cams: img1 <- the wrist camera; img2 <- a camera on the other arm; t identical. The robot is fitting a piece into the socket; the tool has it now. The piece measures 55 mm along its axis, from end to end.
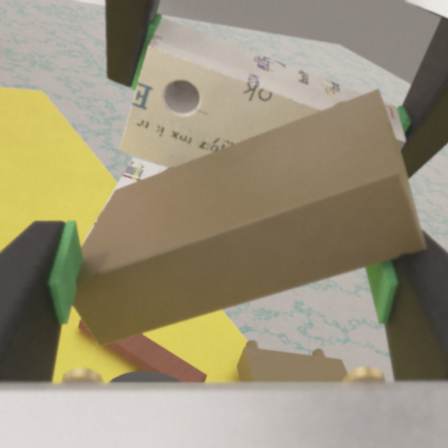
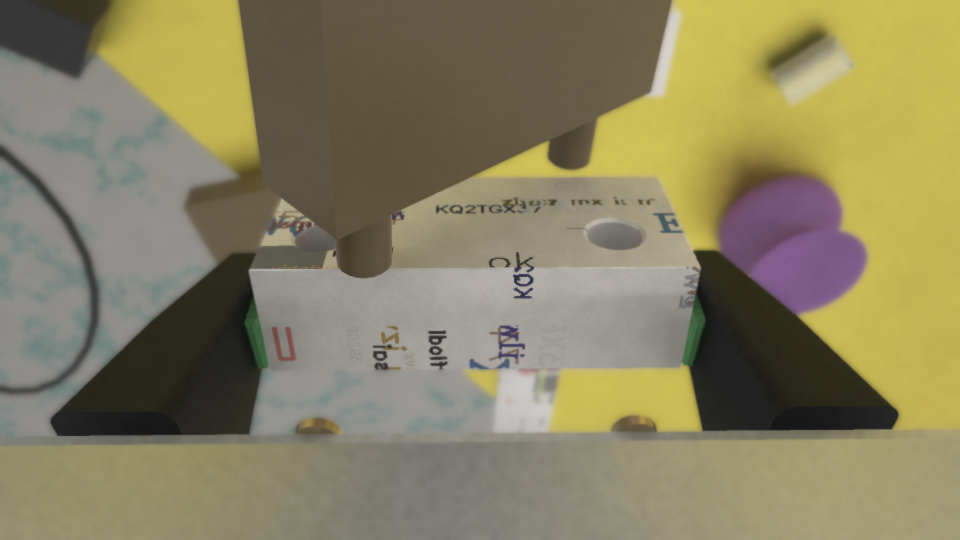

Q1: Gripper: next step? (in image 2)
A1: Tilt the piece's back end 4 deg to the left and 5 deg further from the camera, pivoting on its leading end. Twist it 45 deg clockwise, as seen from its back end. Shift the piece 1.4 mm to the left and 5.1 mm nearer to the camera. Then slide it straight in.

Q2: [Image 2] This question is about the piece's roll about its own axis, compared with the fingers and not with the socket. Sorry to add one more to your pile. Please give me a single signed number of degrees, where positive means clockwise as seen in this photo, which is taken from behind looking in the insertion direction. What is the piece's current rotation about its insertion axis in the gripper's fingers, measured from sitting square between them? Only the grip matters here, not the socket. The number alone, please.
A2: -25

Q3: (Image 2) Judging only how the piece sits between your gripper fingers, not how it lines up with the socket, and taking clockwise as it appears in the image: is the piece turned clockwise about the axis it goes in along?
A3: No

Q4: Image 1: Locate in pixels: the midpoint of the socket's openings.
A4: [269, 130]

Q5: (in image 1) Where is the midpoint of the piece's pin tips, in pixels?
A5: [256, 149]

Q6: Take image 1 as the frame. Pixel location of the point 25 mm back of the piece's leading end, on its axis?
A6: [247, 194]

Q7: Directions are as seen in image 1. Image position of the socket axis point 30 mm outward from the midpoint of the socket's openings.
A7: [264, 196]

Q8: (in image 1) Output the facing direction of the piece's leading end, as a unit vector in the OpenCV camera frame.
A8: [0.12, -0.51, 0.85]

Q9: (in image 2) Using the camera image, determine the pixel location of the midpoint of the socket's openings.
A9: [469, 234]

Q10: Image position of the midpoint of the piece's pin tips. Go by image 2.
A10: [477, 206]

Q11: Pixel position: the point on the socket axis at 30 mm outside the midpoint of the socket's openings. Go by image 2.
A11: [466, 43]

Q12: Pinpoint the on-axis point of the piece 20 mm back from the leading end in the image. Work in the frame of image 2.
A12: [487, 91]

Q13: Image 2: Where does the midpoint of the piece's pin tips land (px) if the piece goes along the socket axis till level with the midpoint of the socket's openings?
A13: [477, 218]

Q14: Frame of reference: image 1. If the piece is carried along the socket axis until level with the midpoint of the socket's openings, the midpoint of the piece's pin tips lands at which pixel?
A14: [256, 144]

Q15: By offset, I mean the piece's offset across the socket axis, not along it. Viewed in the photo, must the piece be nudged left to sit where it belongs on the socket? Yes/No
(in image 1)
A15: No

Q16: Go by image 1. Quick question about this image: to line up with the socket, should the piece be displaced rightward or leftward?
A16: It should be displaced rightward.

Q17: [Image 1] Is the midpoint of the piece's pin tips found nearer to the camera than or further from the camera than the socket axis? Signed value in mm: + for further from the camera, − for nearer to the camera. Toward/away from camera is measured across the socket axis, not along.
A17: 4.4

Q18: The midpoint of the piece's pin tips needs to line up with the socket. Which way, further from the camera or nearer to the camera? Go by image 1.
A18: Nearer
